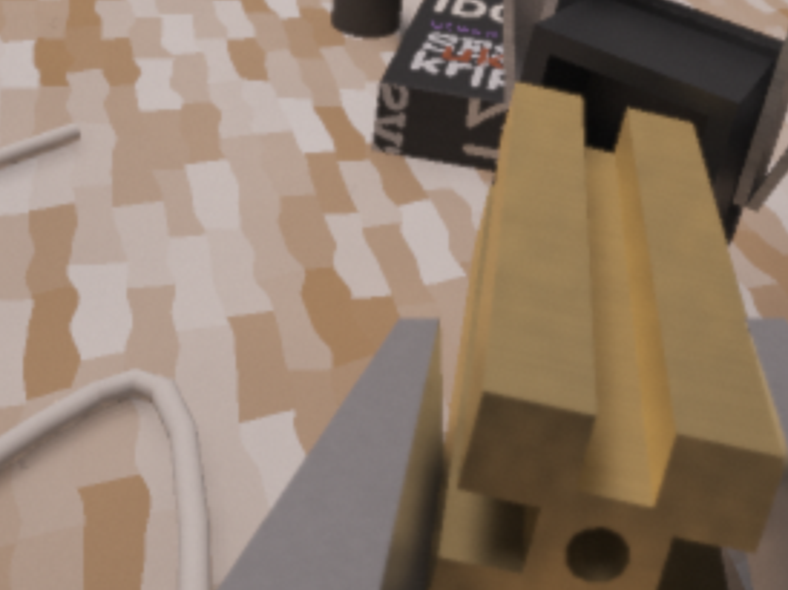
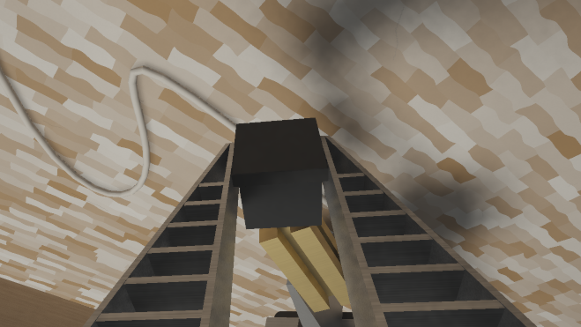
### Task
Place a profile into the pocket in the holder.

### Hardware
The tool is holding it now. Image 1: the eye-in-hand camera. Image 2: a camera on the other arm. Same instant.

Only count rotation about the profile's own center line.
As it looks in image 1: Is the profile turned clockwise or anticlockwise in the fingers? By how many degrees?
14 deg clockwise
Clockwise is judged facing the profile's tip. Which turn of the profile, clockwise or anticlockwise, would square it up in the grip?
Clockwise
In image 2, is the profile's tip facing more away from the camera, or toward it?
Toward
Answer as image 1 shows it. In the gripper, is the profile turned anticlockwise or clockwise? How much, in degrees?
14 deg clockwise
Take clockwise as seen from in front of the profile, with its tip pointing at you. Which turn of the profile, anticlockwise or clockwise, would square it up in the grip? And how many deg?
14 deg clockwise
